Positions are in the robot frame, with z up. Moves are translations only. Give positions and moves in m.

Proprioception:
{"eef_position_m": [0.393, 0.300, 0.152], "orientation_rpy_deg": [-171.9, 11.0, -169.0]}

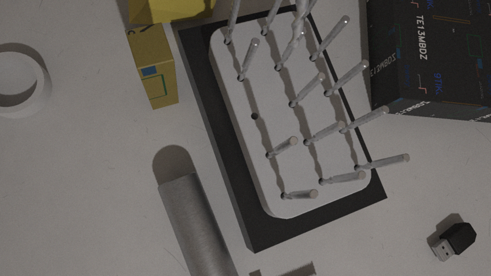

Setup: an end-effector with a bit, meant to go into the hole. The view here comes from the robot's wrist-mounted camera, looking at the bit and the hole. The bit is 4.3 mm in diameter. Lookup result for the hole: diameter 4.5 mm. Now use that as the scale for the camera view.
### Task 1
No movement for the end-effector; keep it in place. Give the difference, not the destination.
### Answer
[0.000, 0.000, 0.000]
